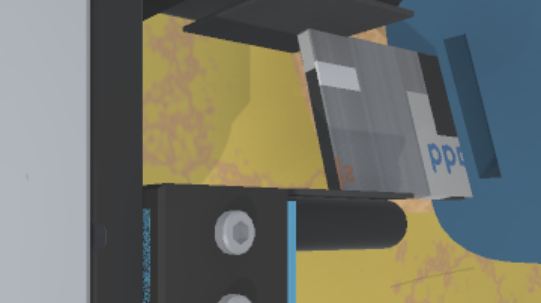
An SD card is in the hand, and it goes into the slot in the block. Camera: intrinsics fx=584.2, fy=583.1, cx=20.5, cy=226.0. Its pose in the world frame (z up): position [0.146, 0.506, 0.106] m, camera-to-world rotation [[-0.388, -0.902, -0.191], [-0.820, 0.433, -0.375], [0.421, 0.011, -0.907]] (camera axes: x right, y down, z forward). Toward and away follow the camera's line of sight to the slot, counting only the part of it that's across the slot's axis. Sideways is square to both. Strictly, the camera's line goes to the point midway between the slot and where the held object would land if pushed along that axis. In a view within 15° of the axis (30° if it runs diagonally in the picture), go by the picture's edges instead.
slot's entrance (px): (472, 109)
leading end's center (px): (448, 127)
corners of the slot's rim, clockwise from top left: (443, 39), (465, 33), (501, 177), (479, 178)
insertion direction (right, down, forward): [0.82, -0.43, 0.38]
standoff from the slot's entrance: 7.7 mm
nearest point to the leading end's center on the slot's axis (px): (447, 126)
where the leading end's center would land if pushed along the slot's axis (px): (473, 110)
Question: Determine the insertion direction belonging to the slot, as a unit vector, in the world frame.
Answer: [0.00, -1.00, 0.00]
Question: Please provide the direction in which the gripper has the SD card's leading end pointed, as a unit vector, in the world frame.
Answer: [-0.43, -0.90, -0.03]
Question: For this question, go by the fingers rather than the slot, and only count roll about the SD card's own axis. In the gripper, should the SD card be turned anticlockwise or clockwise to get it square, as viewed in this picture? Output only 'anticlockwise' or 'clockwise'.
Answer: clockwise
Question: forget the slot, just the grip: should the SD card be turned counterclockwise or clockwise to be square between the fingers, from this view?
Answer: clockwise
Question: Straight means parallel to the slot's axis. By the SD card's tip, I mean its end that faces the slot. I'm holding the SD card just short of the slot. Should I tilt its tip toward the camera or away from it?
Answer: Toward the camera.
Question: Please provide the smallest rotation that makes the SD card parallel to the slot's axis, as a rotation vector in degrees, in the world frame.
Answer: [-2, 0, 26]
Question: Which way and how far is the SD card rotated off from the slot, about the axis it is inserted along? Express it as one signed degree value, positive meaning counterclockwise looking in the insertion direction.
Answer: +12°
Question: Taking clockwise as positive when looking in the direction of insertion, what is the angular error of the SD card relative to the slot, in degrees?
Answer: -12°
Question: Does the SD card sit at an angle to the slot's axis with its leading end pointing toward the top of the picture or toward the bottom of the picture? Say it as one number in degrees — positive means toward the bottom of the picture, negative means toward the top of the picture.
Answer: 21
